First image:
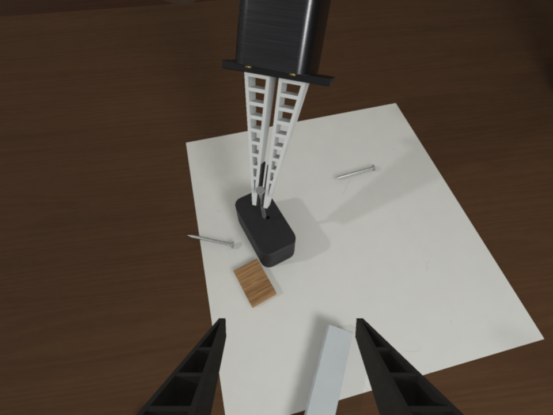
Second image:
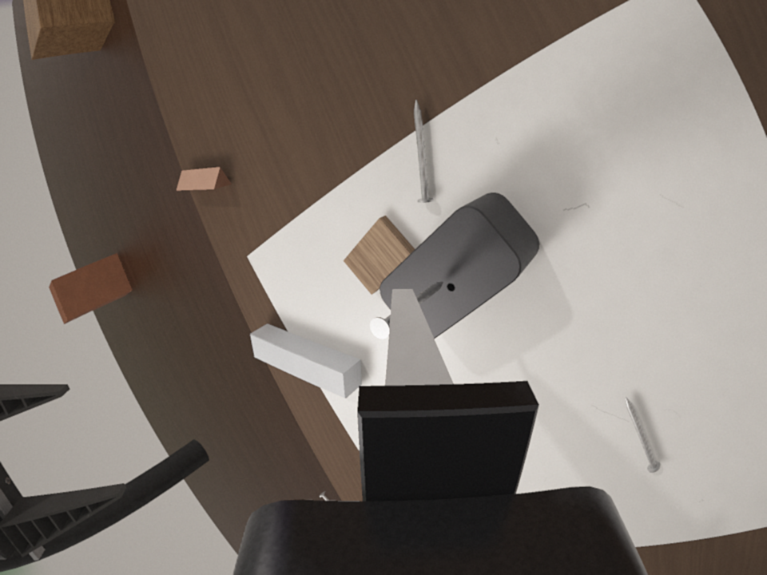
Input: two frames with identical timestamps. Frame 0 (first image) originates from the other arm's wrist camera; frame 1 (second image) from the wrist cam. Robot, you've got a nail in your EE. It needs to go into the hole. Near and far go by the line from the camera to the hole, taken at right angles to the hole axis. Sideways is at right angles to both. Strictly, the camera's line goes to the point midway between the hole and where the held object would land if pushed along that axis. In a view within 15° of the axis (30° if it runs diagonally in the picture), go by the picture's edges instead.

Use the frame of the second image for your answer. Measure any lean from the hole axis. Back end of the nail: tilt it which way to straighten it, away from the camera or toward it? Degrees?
Away from the camera, 2°
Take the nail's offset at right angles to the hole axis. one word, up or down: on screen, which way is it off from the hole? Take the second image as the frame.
up
